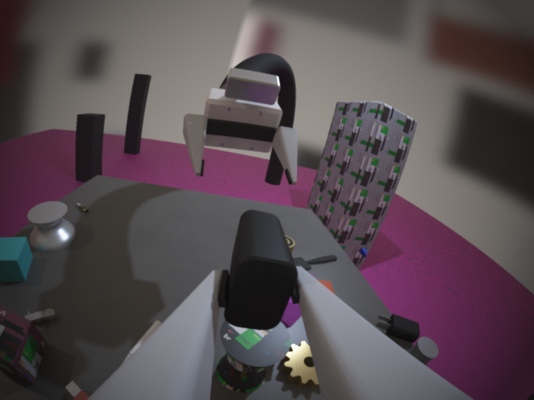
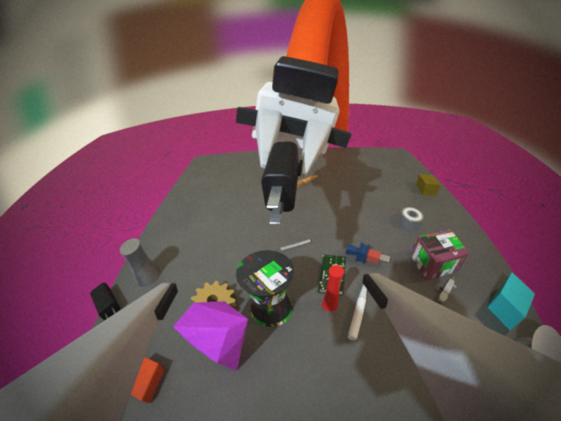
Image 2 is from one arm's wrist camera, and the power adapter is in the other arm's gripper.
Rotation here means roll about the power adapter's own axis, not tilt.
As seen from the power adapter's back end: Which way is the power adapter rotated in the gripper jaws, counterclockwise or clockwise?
Clockwise

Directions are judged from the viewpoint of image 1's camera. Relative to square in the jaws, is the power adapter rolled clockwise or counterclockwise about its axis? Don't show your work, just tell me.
Clockwise

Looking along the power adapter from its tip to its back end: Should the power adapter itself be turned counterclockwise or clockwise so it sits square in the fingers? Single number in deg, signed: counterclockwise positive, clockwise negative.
-15.5
